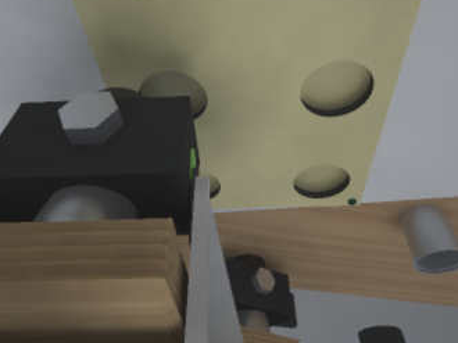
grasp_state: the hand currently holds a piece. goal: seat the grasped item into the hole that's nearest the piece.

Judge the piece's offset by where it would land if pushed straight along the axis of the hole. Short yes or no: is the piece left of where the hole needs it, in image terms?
Yes
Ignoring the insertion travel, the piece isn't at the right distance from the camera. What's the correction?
Move it farther from the camera.
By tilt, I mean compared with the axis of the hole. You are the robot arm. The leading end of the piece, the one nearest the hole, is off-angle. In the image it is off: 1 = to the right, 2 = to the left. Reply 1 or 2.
2
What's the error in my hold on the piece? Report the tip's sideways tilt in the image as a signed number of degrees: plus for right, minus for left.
-2.2°
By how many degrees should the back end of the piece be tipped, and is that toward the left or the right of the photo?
2.2°, toward the left.
